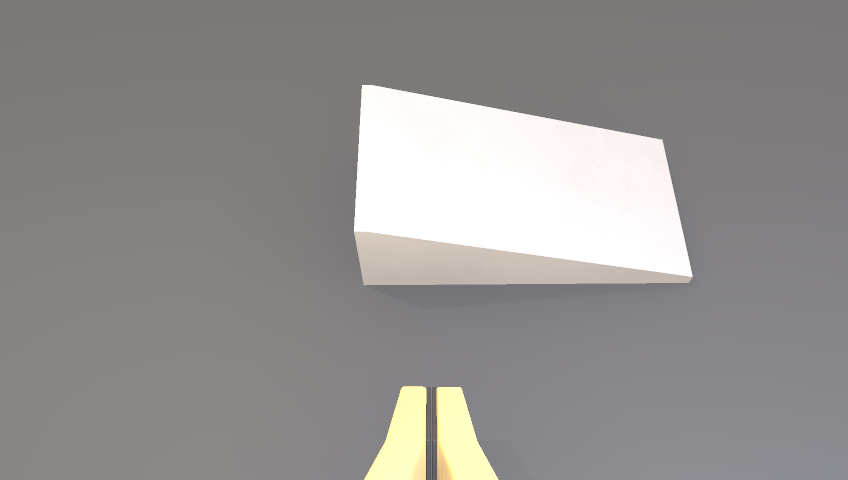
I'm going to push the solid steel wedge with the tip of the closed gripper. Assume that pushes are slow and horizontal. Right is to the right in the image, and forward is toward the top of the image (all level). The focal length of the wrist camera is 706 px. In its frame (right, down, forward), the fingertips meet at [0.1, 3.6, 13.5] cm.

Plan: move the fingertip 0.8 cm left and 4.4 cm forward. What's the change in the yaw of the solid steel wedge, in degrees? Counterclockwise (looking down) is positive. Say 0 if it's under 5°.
-16

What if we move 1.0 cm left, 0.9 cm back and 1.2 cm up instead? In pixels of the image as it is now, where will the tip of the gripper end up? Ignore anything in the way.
[369, 464]
